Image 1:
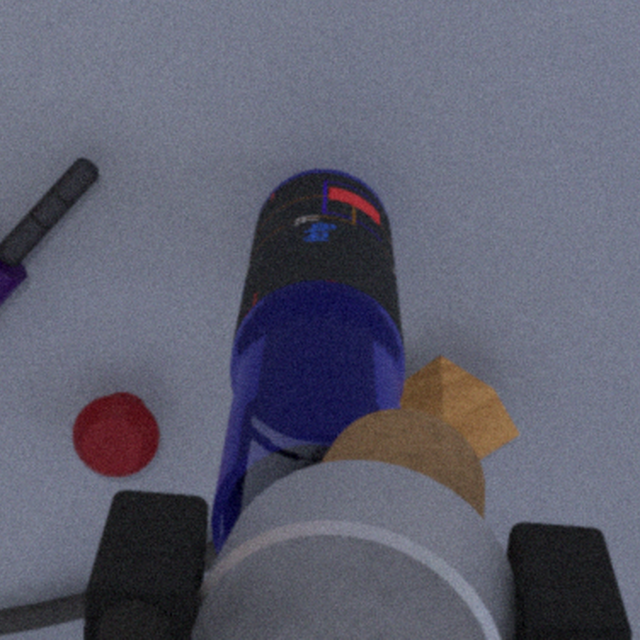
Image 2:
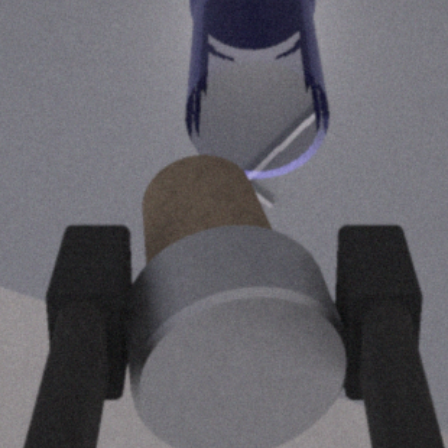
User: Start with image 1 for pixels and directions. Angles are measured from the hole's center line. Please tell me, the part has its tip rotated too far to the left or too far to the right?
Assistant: Too far to the right.
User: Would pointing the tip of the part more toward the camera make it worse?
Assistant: No
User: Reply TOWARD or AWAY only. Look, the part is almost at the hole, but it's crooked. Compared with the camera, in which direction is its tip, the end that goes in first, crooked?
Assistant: AWAY
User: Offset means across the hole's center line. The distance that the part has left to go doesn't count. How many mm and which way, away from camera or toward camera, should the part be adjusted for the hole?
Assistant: 10.9 mm away from the camera.
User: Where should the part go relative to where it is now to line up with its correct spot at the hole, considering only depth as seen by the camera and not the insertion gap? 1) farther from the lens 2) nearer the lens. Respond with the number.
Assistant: 1
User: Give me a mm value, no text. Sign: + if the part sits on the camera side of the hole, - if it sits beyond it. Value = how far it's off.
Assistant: 10.9
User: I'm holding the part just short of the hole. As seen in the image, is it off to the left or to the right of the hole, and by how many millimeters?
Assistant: To the right, 12.4 mm
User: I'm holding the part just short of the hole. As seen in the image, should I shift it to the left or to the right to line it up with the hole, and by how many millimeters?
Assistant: To the left, 12.4 mm
